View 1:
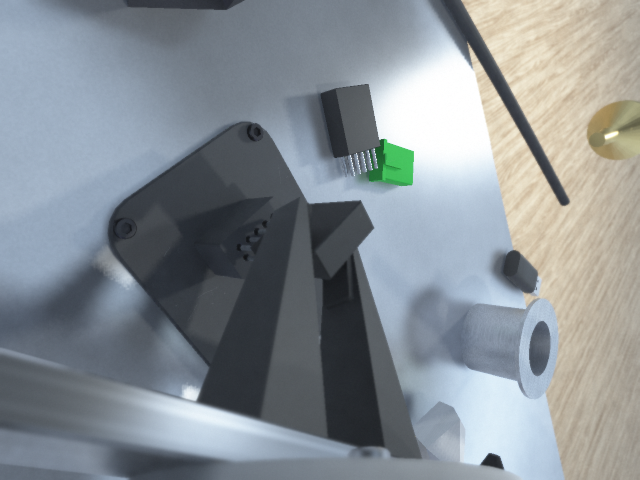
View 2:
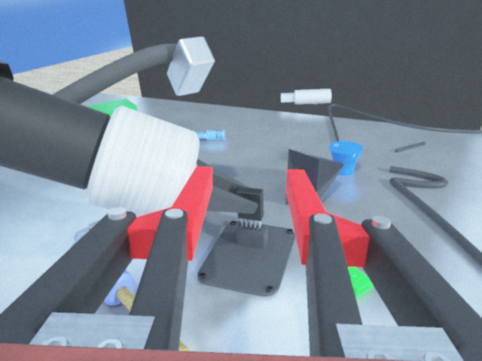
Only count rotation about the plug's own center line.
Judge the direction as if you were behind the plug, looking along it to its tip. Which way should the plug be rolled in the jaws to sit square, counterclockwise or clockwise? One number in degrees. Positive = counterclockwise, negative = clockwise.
25

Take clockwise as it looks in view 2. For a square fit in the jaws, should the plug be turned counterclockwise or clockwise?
counterclockwise

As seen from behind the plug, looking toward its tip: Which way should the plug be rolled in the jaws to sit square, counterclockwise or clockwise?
counterclockwise
